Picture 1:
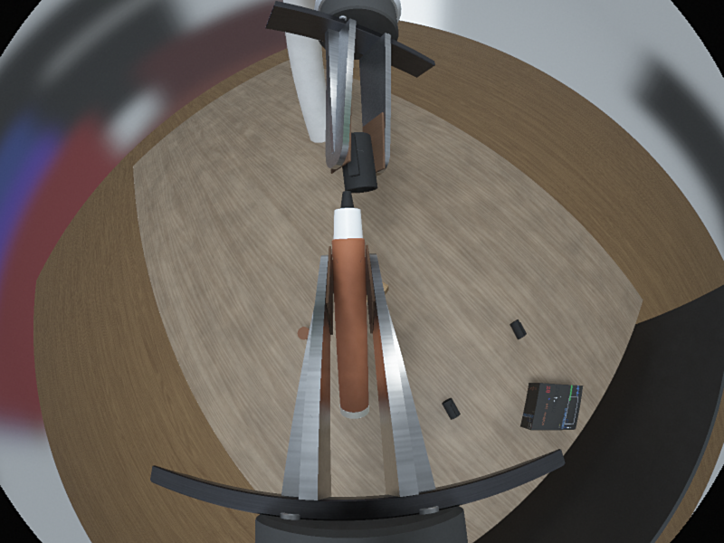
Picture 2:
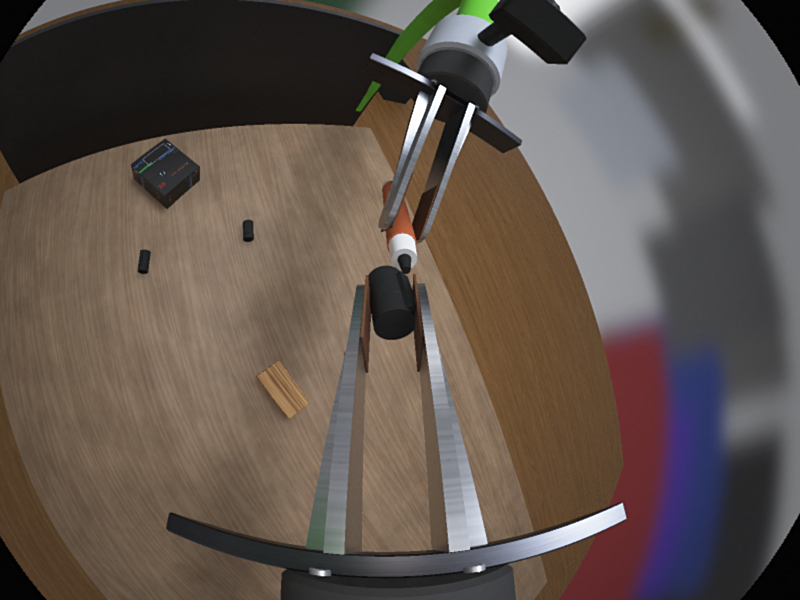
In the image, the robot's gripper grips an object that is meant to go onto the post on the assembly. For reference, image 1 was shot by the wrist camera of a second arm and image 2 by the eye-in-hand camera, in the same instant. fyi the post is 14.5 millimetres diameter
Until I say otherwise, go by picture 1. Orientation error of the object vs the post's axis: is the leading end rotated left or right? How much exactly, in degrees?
right, 5 deg

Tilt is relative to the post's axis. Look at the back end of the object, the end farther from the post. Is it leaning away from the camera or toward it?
Toward it

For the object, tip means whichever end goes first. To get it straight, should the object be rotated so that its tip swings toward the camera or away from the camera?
Toward the camera

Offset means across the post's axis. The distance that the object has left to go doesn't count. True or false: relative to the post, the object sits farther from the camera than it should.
True

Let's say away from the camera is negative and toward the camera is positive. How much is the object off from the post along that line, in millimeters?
-8.2 mm
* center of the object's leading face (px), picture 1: (361, 190)
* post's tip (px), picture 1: (346, 191)
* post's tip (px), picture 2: (406, 270)
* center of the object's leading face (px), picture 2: (384, 280)
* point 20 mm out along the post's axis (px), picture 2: (410, 297)
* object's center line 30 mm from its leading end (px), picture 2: (395, 324)
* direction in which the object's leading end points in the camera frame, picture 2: [-0.17, -0.64, 0.75]
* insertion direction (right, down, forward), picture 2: [-0.06, -0.66, 0.75]
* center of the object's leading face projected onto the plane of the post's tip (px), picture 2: (384, 277)
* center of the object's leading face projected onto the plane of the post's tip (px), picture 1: (361, 194)
